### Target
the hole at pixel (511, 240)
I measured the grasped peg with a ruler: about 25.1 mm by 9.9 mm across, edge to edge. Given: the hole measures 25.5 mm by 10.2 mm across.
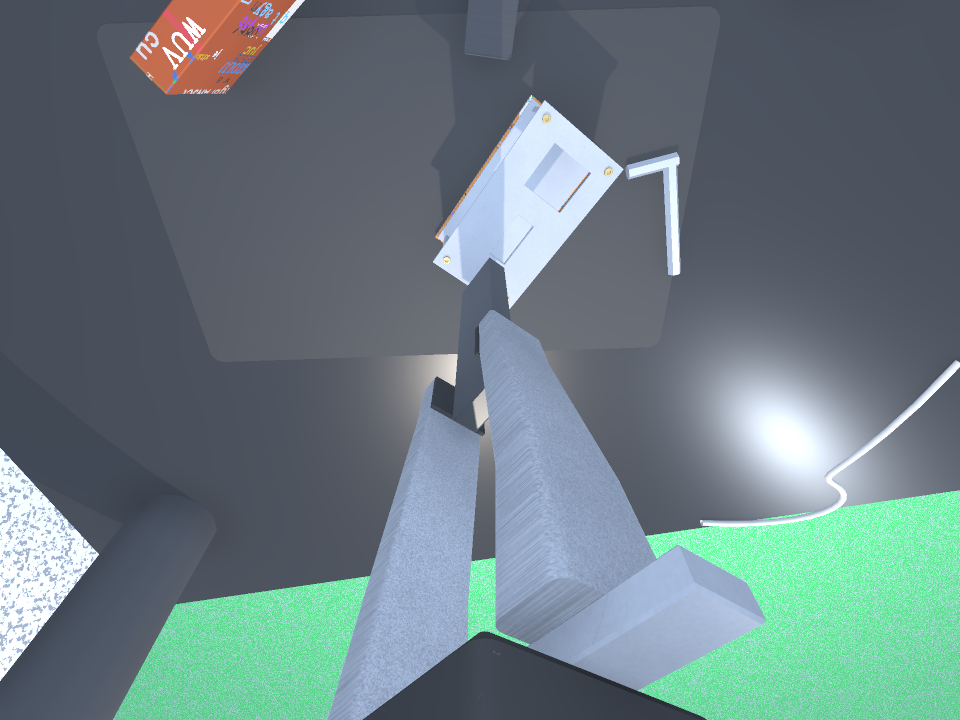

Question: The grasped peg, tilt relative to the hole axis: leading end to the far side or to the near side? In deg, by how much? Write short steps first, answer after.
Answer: If it were straight, the grasped peg would be seen about 20° from end-on
It's seen about 22° from end-on
Its back end leans 22 - 20 = 2° to the far side, so its leading end points to the near side
Answer: 2° to the near side
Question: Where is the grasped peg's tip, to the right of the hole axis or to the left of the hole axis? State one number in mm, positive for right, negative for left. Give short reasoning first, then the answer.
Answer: Leading end at [483, 279], hole at [511, 240]
Gap along the axis ≈ 7.1 mm
Pushed straight in, it lands at [482, 275]
Its miss has a component of 34.1 px left
Scale that way ≈ 1.82 px/mm
Offset = 34.1 / 1.82 = 18.7 mm
Answer: -18.7
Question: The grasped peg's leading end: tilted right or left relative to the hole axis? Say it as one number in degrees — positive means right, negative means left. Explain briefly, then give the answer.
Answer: Leading end at [483, 279]
50 mm back along its center line: [483, 321]
If it were straight, that would be at [486, 318]
The difference has a component of 3.2 px left
At about 2.2 px/mm, that's 3.2 / 2.2 = 1.5 mm
Its back end leans asin(1.5 / 50) = 2° that way, so its leading end points right
Answer: 2
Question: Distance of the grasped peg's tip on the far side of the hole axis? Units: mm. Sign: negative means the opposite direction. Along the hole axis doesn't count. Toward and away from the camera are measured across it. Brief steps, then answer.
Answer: Leading end at [483, 279], hole at [511, 240]
Gap along the axis ≈ 7.1 mm
Pushed straight in, it lands at [482, 275]
Its miss has a component of 29.0 px to the far side
Scale that way ≈ 1.76 px/mm
Offset = 29.0 / 1.76 = 16.5 mm
Answer: 16.5
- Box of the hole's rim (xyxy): [489, 215, 533, 264]
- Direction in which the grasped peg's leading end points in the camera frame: [0.00, -0.53, 0.85]
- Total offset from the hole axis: 24.9 mm
